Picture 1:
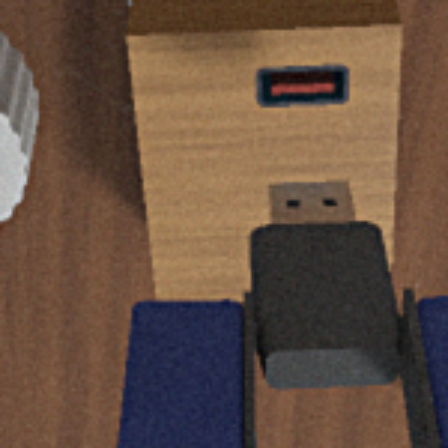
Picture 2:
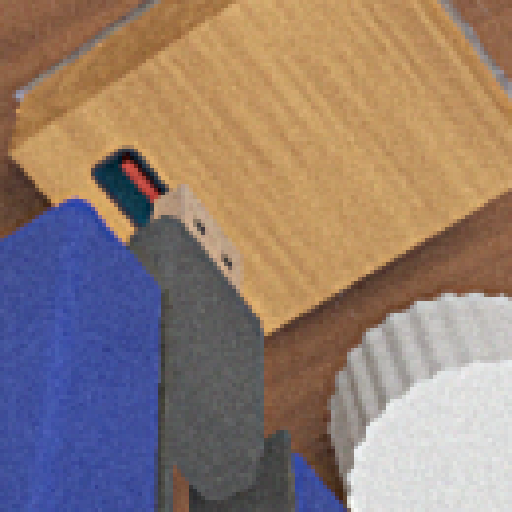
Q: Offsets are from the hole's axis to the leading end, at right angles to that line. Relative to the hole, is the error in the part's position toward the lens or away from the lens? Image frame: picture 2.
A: Toward the lens

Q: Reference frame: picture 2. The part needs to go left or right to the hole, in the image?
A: Left

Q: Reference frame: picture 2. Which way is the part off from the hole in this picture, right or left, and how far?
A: Right, 6.9 mm
